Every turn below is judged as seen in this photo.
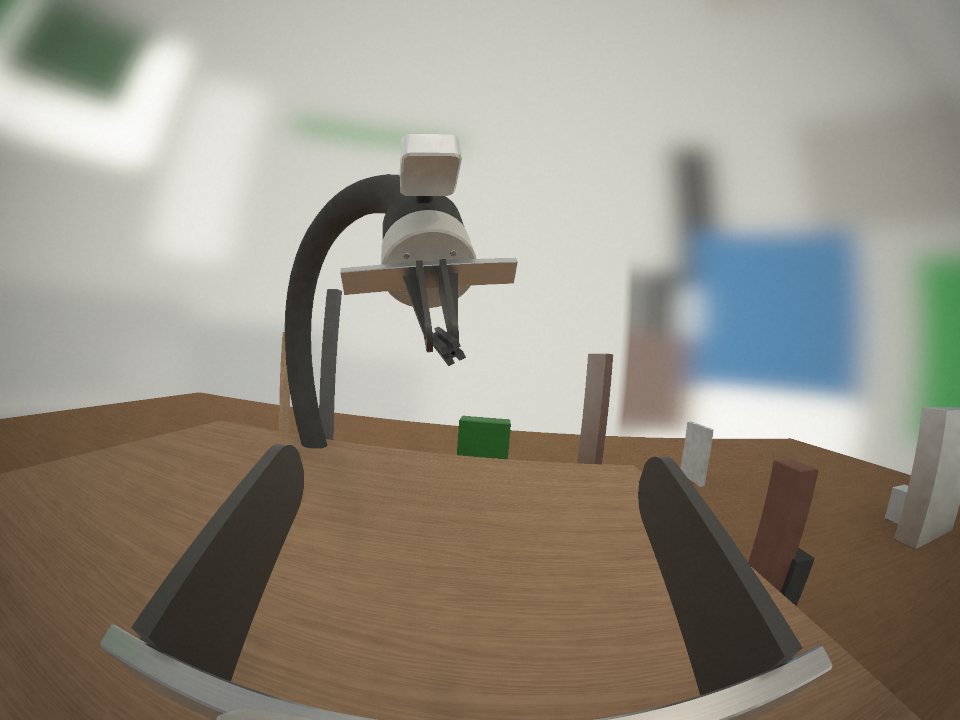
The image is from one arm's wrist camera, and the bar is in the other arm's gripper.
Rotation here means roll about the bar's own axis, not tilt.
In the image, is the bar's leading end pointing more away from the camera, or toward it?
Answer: Toward
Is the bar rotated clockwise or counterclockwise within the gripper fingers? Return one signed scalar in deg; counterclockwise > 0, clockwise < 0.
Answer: 21
